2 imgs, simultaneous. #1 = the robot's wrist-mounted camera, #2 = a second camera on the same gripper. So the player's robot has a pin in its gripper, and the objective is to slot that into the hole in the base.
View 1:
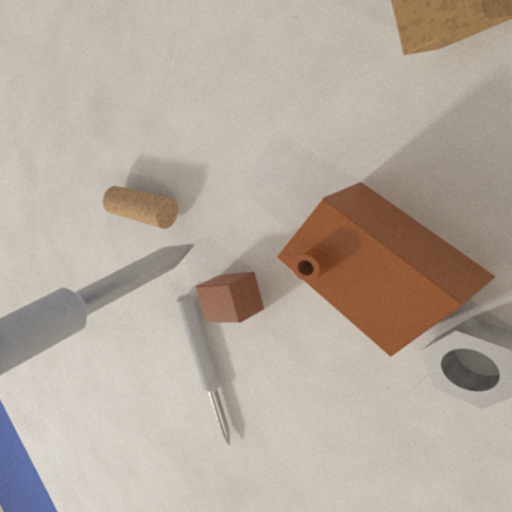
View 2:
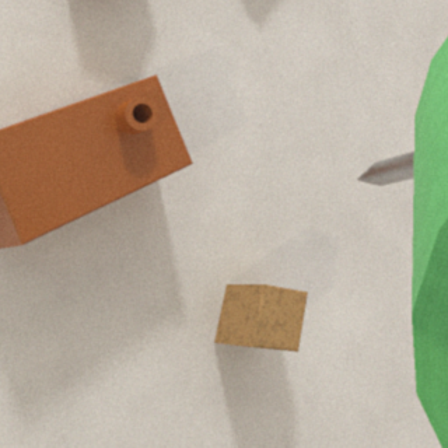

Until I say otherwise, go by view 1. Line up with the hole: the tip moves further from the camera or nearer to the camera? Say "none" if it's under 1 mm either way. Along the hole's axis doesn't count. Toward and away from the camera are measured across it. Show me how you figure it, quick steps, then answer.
View 1: tip at (192, 245), hole at (305, 267)
View 2: tip at (358, 179), hole at (142, 113)
Let g be the gap along the axis, d the offset away from view 1's camera, and s the offset downward in view 1
s ≈ -21.0 mm
In view 1 it looks 18.7 mm out along the axis: 0.57 g + 0.82 d + 0.07 s = 18.7
In view 2 it looks 35.3 mm across the axis (down is positive): -0.91 d - 0.41 s = 35.3
Solving: g = 77.6 mm, d = -29.3 mm
Answer: further
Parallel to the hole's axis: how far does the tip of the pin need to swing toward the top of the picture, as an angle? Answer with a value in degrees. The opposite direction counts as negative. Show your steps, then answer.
Tip at (192, 245)
50 mm back along its center line: (29, 330)
If it were straight, that would be at (25, 313)
The difference has a component of 16.6 px toward the bottom of the picture
At about 4.88 px/mm, that's 16.6 / 4.88 = 3.4 mm
Its rear end leans asin(3.4 / 50) = 4° that way, so its tip points toward the top of the picture
Answer: -4
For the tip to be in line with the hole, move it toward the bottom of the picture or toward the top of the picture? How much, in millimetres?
21.0 mm down
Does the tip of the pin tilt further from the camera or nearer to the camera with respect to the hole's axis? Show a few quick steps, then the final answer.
If it were straight, the pin would be seen about 44° from end-on
It's seen about 47° from end-on
Its rear end leans 47 - 44 = 3° further from the camera, so its tip points nearer to the camera
Answer: nearer
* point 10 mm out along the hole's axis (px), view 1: (290, 276)
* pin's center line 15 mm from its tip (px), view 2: (396, 169)
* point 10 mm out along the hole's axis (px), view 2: (156, 107)
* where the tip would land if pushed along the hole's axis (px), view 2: (206, 205)
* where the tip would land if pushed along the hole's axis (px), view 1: (348, 181)
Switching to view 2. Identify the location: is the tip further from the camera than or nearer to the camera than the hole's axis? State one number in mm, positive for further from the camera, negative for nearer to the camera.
13.2
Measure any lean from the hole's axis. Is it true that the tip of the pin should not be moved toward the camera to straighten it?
No
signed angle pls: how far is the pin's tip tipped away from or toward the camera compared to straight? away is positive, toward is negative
+3°
